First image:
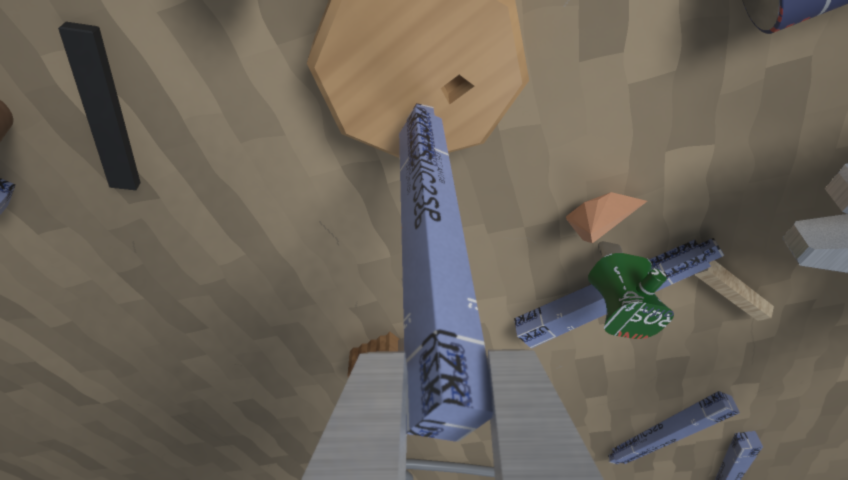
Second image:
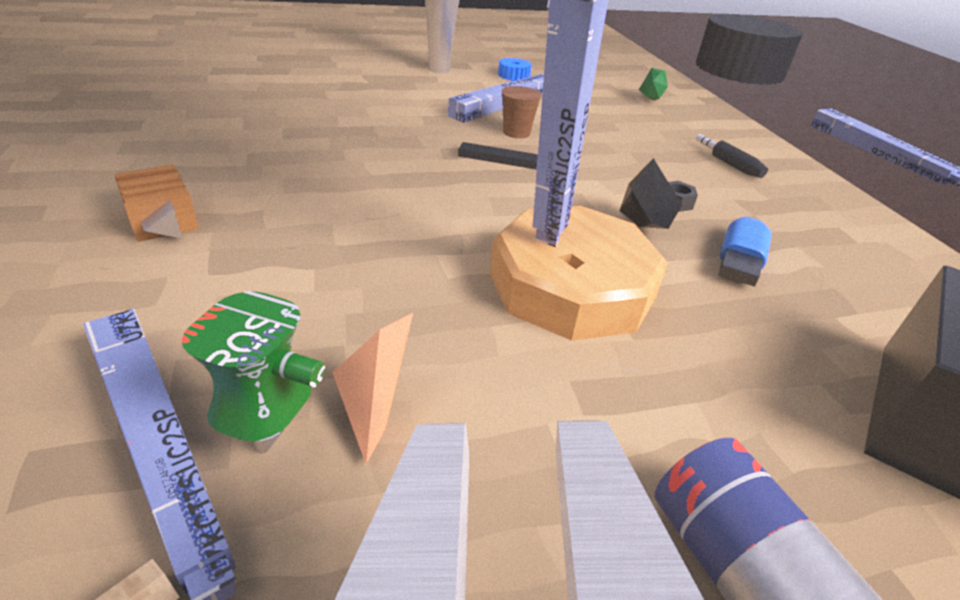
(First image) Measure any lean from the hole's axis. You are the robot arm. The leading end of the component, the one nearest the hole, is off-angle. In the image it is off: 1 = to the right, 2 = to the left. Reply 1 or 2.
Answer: 2
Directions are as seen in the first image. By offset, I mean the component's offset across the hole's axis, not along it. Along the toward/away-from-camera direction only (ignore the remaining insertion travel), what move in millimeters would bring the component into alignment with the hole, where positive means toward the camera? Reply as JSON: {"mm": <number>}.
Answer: {"mm": 6}
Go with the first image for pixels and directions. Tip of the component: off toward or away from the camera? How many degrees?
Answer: Toward, 3.2°
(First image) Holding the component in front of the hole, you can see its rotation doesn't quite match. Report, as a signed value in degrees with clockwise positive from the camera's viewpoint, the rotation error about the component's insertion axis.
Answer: -21.3 degrees
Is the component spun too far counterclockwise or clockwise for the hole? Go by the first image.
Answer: Counterclockwise
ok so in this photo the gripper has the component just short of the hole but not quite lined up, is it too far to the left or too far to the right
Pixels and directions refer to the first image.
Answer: too far to the left
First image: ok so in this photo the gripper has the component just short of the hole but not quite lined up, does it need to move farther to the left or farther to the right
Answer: farther to the right
